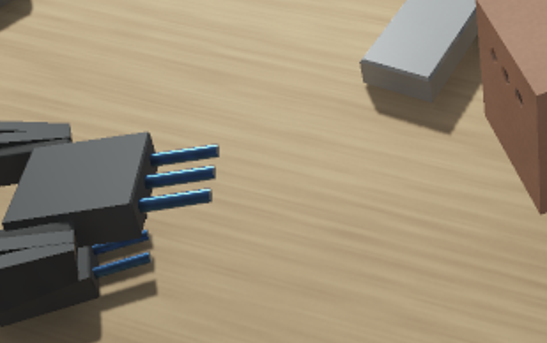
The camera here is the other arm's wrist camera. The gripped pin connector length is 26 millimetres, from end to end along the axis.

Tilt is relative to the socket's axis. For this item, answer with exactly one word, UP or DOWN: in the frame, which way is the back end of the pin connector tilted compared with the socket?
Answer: UP
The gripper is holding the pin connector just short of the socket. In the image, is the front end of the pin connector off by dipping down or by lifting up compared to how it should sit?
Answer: down
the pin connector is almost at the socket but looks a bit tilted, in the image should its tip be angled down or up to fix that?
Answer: its tip should be angled up.
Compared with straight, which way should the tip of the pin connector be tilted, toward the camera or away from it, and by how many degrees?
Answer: Away from the camera, 9°
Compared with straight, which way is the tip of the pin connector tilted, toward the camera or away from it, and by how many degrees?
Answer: Toward the camera, 9°
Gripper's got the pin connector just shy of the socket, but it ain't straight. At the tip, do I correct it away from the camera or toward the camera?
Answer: Away
